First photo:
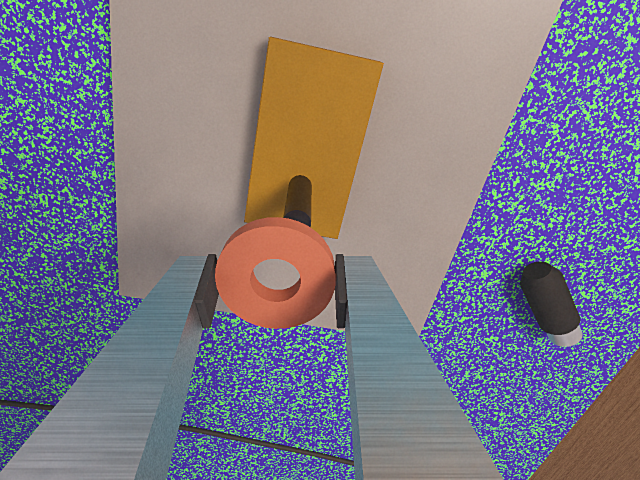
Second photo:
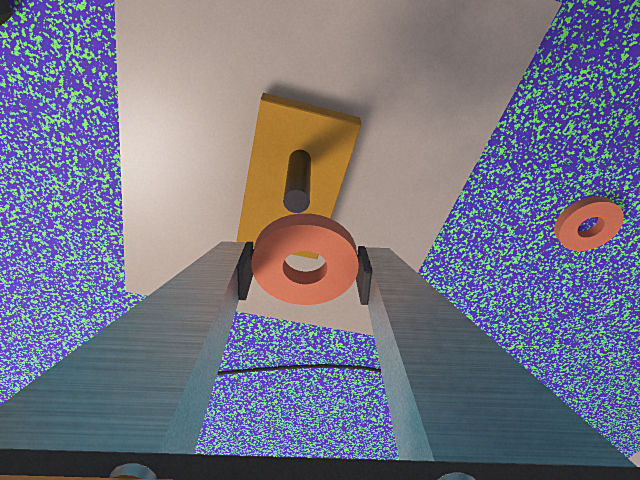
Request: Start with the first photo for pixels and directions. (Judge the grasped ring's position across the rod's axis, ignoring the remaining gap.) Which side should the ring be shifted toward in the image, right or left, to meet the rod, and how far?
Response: Right, 4.1 mm

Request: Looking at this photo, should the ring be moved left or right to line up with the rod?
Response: It should be moved right.

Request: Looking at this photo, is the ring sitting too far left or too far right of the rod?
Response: It's sitting too far left.
